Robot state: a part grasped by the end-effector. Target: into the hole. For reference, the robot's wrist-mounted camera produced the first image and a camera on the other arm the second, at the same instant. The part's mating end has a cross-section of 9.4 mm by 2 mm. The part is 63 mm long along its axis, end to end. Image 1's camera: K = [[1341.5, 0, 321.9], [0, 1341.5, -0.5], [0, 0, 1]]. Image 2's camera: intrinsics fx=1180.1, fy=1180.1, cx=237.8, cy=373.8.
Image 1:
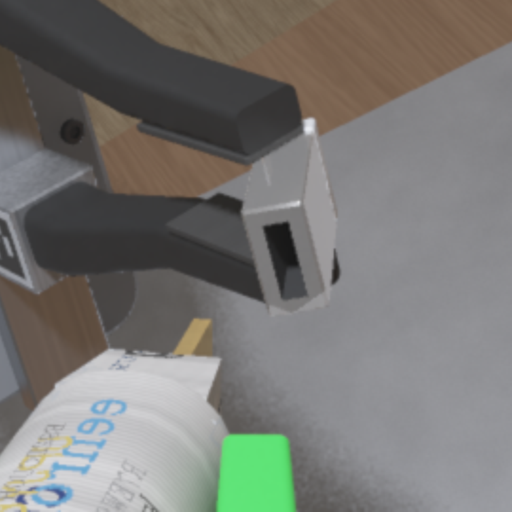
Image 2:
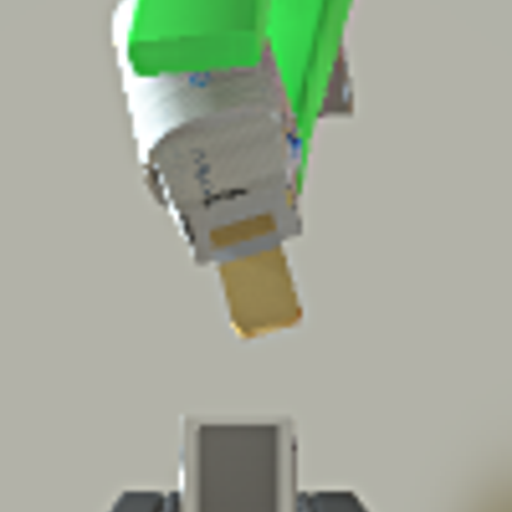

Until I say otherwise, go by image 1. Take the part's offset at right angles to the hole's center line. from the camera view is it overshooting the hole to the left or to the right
to the left
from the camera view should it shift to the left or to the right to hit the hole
to the right
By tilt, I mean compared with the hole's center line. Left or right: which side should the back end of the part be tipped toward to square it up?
Right
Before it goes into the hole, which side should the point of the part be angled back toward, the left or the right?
It should be angled back toward the left.
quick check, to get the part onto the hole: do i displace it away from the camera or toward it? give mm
toward the camera, 7.8 mm
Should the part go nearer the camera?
Yes
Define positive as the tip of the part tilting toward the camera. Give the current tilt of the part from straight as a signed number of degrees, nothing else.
-10
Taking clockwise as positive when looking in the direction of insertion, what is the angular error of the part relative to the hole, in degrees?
13°
